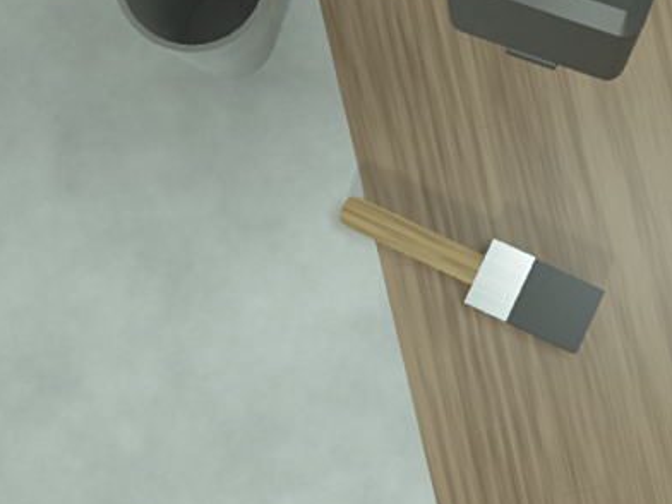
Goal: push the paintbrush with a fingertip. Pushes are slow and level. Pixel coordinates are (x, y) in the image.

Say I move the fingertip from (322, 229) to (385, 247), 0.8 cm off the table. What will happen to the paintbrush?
It slides along with almost no turn.
